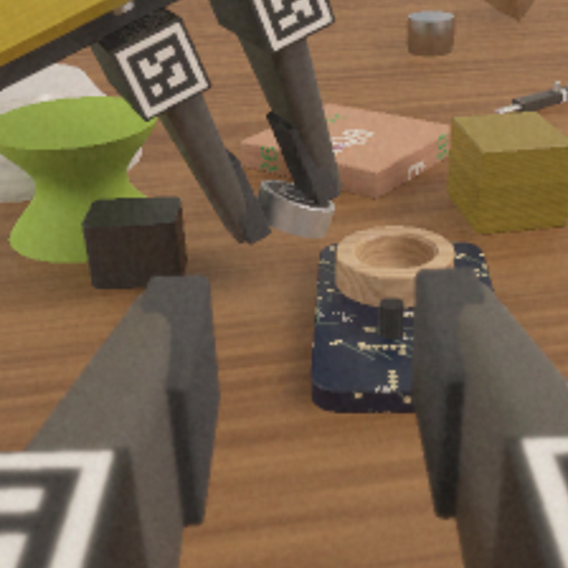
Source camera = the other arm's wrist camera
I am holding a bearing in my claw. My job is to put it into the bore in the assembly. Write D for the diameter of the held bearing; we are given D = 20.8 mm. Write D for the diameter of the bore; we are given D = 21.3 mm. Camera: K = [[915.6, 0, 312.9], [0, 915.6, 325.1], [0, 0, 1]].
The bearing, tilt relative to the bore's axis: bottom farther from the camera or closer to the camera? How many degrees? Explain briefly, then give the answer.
If it were straight, the bearing would be seen about 66° from end-on
It's seen about 75° from end-on
Its top leans 75 - 66 = 9° farther from the camera, so its bottom points closer to the camera
=> 9 degrees closer
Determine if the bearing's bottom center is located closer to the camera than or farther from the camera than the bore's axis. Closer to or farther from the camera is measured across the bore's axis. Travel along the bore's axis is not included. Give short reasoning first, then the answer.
Bottom at (289, 222), bore at (394, 249)
Gap along the axis ≈ 6.7 mm
Pushed straight in, it lands at (290, 244)
Its miss has a component of 6.7 px farther from the camera
Scale that way ≈ 1.58 px/mm
Offset = 6.7 / 1.58 = 4.2 mm
=> farther
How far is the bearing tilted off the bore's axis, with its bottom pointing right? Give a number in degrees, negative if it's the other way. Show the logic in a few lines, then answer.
Bottom at (289, 222)
10 mm back along its center line: (301, 187)
If it were straight, that would be at (288, 187)
The difference has a component of 12.8 px right
At about 3.76 px/mm, that's 12.8 / 3.76 = 3.4 mm
Its top leans asin(3.4 / 10) = 20° that way, so its bottom points left
=> -20
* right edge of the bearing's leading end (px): (326, 234)
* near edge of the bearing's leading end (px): (289, 233)
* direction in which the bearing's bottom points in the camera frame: [-0.32, 0.88, 0.36]
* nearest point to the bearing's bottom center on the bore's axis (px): (395, 226)
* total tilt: 22 degrees
